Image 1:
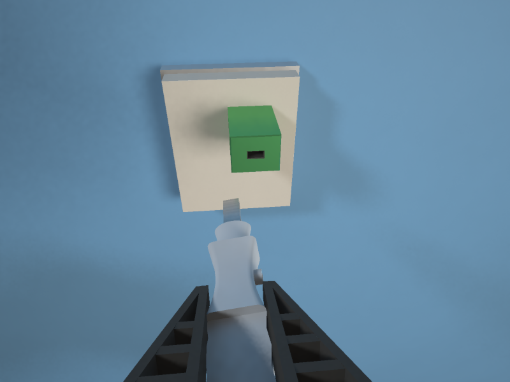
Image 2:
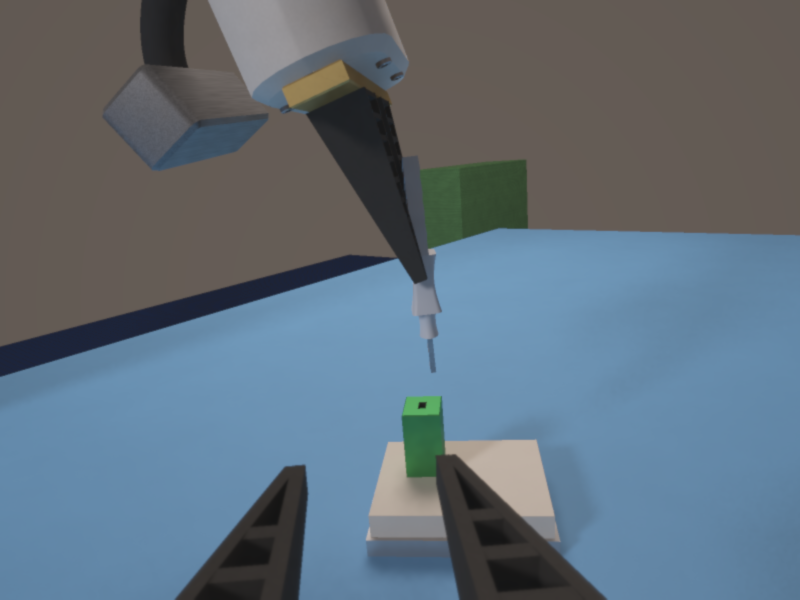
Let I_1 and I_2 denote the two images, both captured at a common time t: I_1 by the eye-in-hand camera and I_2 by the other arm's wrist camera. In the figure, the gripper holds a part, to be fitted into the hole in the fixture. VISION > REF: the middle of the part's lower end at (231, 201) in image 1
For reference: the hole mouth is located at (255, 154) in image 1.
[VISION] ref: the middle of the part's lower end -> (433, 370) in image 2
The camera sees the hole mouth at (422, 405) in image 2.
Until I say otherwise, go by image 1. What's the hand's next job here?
Swing the part's rear end 2° away from the camera, pivoting on its leading end. Roll it 8° clockwise, as seen from its rear end. Move the part 10 mm right and 5 mm towards the camera. Then guide it straight in.
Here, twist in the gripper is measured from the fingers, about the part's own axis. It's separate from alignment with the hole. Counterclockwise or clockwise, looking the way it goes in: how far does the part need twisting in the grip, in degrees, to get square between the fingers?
clockwise, 8 degrees
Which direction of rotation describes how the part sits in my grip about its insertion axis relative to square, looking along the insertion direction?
Counterclockwise
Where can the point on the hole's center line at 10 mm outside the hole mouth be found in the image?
(258, 169)
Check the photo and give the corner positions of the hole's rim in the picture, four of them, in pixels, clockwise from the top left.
(247, 151), (263, 151), (263, 157), (247, 158)
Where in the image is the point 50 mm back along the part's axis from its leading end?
(239, 346)
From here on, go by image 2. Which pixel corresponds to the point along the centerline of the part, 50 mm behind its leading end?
(418, 239)
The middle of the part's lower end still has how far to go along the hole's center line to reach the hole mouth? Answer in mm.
19 mm
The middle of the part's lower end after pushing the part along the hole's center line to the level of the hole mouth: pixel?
(436, 415)
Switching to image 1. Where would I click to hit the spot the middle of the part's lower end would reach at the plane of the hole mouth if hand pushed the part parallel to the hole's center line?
(229, 170)
